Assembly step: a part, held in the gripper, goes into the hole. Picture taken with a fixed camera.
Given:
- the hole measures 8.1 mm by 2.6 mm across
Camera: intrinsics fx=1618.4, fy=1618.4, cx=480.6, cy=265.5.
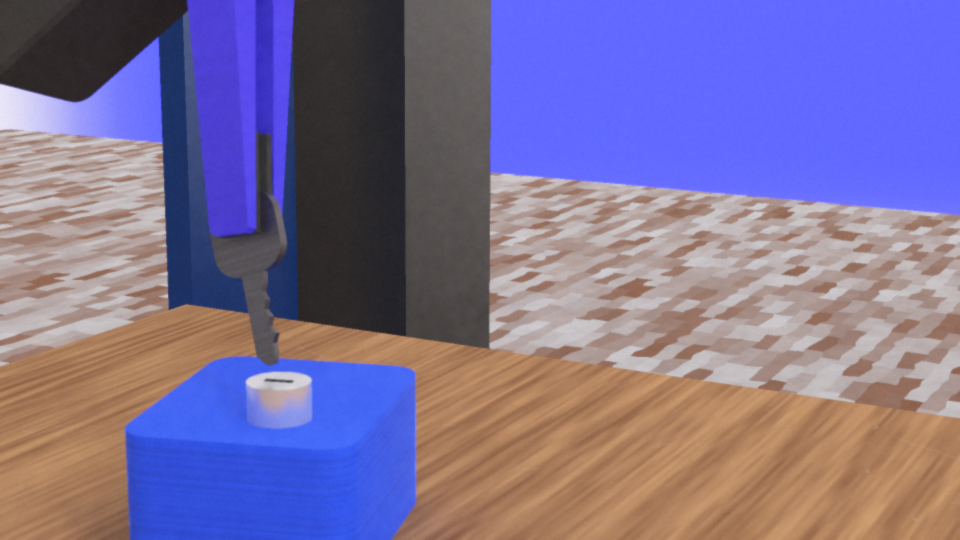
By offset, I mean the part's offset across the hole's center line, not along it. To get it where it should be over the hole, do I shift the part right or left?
right
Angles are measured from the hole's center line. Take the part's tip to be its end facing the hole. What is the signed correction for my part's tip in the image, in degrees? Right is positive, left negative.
-9°
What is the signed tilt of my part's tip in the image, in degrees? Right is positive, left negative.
9°
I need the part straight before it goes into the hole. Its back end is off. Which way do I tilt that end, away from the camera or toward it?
Toward the camera.
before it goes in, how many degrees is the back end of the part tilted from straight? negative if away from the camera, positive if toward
-23°
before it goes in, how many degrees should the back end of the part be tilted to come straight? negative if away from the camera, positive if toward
+23°
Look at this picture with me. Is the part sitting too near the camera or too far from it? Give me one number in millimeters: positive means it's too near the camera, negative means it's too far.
-4.6 mm
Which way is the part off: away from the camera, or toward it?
away
